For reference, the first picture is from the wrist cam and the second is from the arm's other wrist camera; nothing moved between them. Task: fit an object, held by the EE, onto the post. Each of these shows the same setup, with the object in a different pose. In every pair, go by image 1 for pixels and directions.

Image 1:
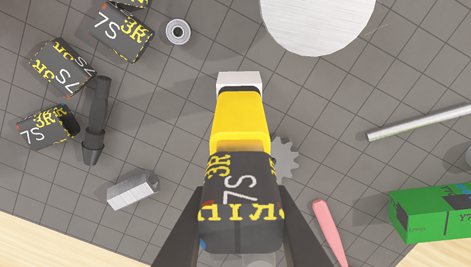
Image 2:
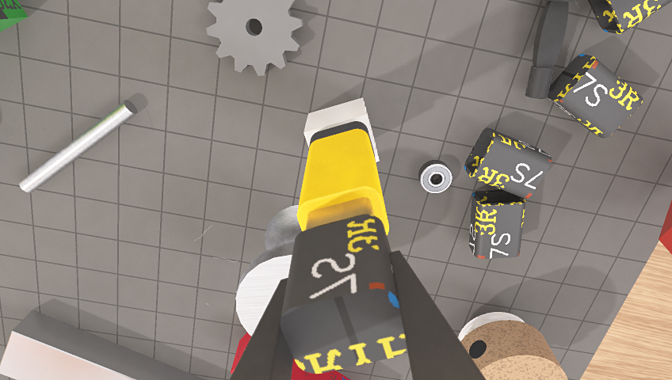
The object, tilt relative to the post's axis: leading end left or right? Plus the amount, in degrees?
0 degrees
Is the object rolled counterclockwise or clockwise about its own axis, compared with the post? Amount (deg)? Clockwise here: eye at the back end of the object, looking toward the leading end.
0 degrees
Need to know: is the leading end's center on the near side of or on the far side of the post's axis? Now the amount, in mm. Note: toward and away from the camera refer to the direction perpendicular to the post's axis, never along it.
0 mm
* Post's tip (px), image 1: [240, 166]
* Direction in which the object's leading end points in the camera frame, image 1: [0.01, -0.41, 0.91]
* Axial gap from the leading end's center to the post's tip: 5 mm

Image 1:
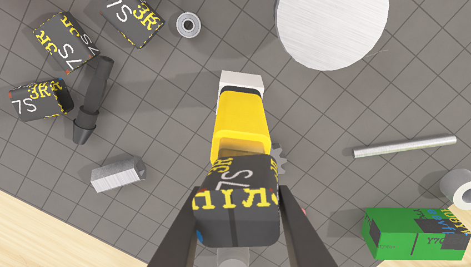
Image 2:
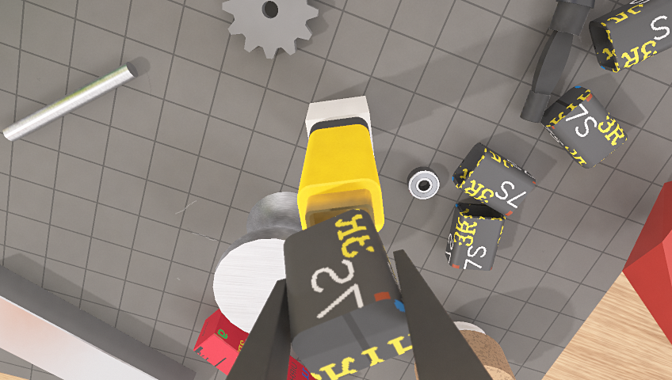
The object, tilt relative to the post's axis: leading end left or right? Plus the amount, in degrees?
6 degrees right
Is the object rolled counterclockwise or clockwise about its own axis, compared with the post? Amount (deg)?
15 degrees counterclockwise
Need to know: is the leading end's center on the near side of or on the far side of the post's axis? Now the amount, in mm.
0 mm
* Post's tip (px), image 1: [240, 164]
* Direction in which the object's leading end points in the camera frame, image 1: [0.12, -0.24, 0.96]
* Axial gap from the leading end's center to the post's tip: 9 mm
